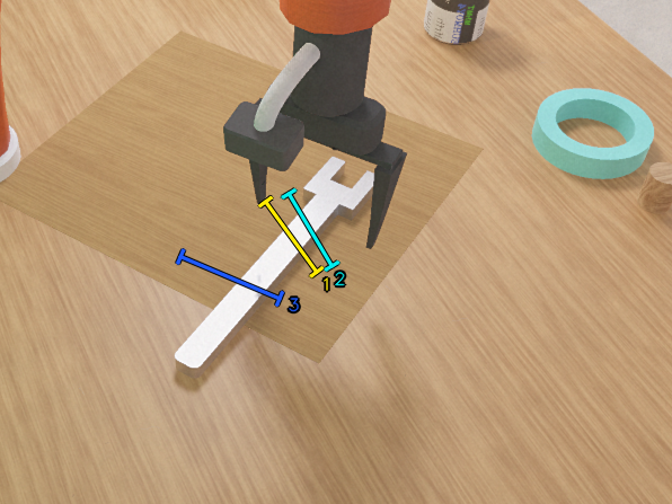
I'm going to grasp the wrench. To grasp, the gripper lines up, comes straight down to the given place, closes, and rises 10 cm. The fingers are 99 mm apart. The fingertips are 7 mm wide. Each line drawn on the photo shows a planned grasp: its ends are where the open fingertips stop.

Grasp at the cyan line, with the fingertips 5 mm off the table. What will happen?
It swings in the fingers, since they grip too far from its center of mass.
